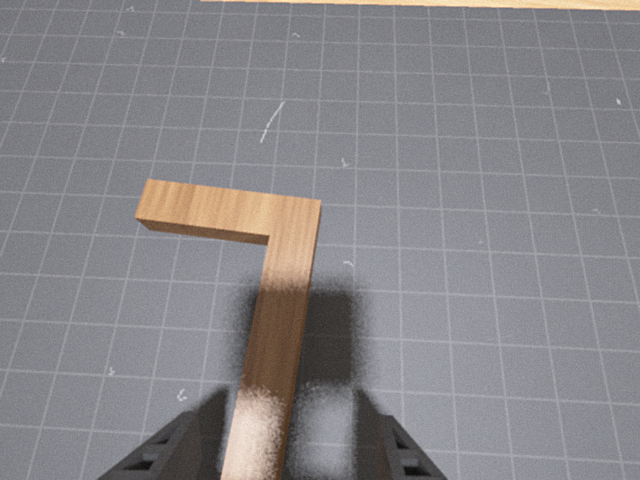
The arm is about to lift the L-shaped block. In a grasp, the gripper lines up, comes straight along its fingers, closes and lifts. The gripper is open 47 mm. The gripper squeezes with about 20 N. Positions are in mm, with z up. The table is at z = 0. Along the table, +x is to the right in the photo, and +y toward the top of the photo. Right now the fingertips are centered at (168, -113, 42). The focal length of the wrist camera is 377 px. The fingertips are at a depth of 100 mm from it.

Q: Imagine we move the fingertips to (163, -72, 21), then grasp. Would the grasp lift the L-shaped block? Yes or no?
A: No
